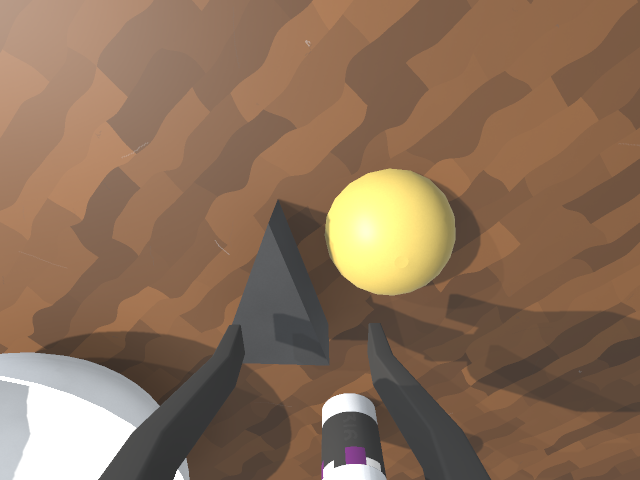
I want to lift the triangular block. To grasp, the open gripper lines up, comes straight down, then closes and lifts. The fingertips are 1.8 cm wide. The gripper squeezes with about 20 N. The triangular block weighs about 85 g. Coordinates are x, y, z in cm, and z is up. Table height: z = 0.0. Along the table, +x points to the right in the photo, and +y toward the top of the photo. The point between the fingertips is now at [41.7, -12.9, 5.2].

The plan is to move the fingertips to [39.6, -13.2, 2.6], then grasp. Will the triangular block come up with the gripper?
Yes.

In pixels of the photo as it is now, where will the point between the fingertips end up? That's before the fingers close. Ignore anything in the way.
[270, 309]

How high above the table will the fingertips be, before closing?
2.6 cm

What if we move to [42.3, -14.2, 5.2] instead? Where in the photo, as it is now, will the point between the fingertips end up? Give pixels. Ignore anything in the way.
[319, 358]

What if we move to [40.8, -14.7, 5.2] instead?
[288, 367]

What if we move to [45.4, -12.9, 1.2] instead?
[372, 291]

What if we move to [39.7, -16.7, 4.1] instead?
[272, 378]

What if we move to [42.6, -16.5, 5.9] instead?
[324, 405]

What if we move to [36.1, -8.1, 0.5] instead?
[204, 208]

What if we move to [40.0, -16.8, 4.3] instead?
[276, 381]
